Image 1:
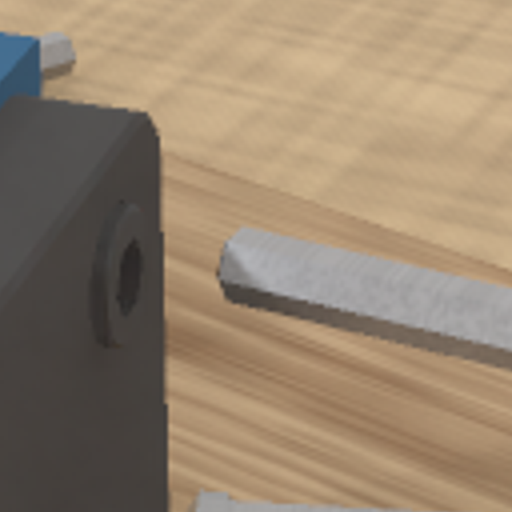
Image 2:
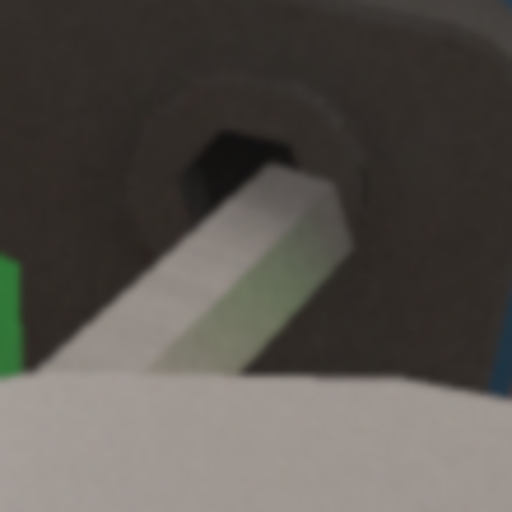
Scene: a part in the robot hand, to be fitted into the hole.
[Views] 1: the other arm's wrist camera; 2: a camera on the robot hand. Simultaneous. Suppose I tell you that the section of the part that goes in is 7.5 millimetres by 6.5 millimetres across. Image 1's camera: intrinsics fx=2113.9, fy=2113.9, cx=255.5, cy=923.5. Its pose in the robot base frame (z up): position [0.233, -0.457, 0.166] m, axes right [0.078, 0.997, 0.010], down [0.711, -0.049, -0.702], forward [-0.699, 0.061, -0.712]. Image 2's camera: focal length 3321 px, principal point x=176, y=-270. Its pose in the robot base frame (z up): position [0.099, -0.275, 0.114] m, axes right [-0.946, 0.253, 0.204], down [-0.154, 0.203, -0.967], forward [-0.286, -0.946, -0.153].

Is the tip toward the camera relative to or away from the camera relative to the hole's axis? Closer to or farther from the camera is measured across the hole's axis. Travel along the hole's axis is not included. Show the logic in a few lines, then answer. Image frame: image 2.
Image 2: tip at x=290, y=226, hole at x=243, y=193
Image 1: tip at x=230, y=263, hole at x=129, y=278
Let g be the gap along the axis, d the offset away from image 2's camera, and s the offset to the right in image 2
s ≈ 3.1 mm
In image 2 it looks 1.0 mm out along the axis: 0.28 g + 0.96 d - 0.03 s = 1.0
In image 1 it looks 9.9 mm out along the axis: 0.95 g + 0.14 d + 0.26 s = 9.9
Solving: g = 9.8 mm, d = -1.7 mm
=> toward
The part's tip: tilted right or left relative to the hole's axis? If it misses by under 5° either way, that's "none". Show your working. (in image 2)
Tip at x=290, y=226
20 mm back along its center line: x=198, y=317
If it were straight, that would be at x=263, y=339
The difference has a component of 68.5 px left
At about 20.04 px/mm, that's 68.5 / 20.04 = 3.4 mm
Its rear end leans asin(3.4 / 20) = 10° that way, so its tip points right
=> right
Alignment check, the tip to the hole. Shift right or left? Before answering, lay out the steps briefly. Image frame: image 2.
Tip at x=290, y=226, hole at x=243, y=193
Gap along the axis ≈ 9.8 mm
Pushed straight in, it lands at x=301, y=179
Its miss has a component of 52.1 px right
Scale that way ≈ 17.03 px/mm
Offset = 52.1 / 17.03 = 3.1 mm
=> left
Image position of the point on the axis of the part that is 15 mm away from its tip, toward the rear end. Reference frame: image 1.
x=366, y=295
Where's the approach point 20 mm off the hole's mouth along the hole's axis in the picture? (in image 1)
x=319, y=308
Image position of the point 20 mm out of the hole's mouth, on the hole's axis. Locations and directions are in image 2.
x=213, y=296
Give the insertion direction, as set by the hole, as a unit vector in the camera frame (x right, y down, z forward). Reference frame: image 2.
[0.10, -0.13, 0.99]
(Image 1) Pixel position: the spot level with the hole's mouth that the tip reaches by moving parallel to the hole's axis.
x=139, y=249
